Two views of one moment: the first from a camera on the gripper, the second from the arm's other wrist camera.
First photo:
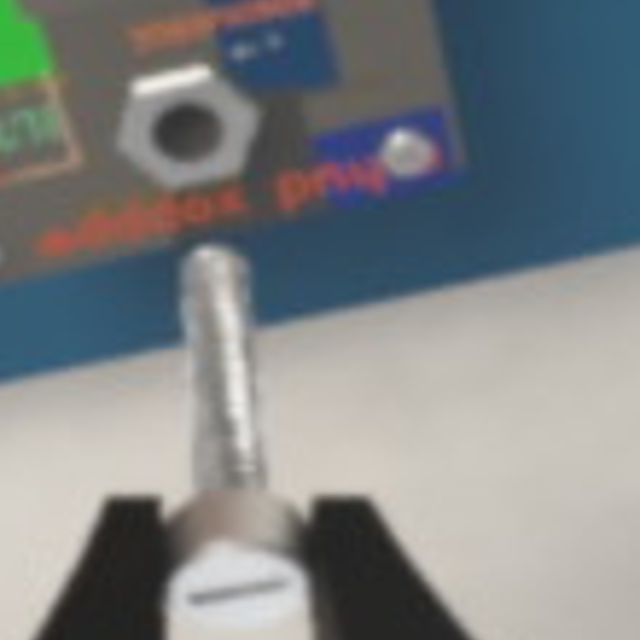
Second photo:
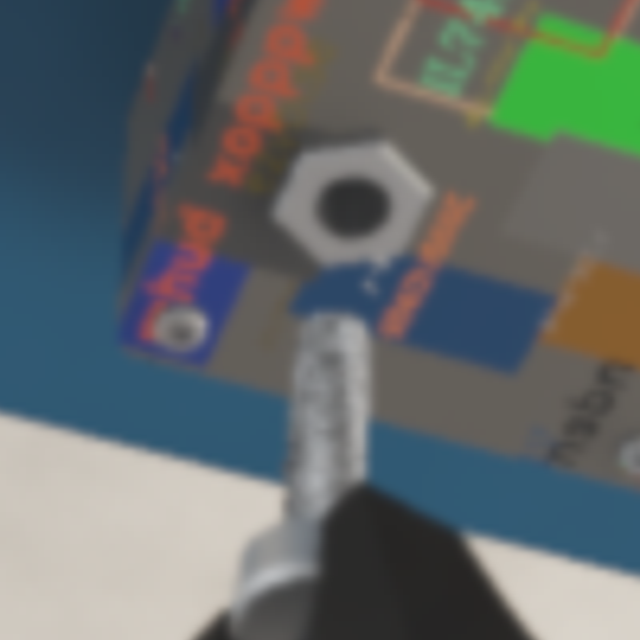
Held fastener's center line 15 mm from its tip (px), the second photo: (325, 456)
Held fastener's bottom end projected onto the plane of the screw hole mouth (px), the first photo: (205, 152)
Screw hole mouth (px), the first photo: (187, 132)
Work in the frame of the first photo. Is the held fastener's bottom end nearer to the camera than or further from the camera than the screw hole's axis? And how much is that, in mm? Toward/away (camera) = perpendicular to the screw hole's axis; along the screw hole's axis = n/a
Further, 2 mm
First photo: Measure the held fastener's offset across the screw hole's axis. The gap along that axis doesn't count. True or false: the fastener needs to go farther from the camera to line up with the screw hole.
False
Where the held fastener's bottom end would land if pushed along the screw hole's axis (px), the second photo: (321, 209)
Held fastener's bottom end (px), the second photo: (334, 339)
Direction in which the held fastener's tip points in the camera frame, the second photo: [0.11, -0.49, 0.86]
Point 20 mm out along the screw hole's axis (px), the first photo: (195, 259)
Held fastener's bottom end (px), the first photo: (214, 269)
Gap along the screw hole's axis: 19 mm
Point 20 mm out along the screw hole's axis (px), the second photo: (370, 350)
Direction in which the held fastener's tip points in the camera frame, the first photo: [-0.01, -0.65, 0.76]
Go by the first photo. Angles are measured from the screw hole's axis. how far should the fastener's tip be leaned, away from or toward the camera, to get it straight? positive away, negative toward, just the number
+7°
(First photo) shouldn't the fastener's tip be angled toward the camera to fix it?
no
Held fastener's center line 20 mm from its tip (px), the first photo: (227, 447)
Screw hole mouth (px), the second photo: (353, 208)
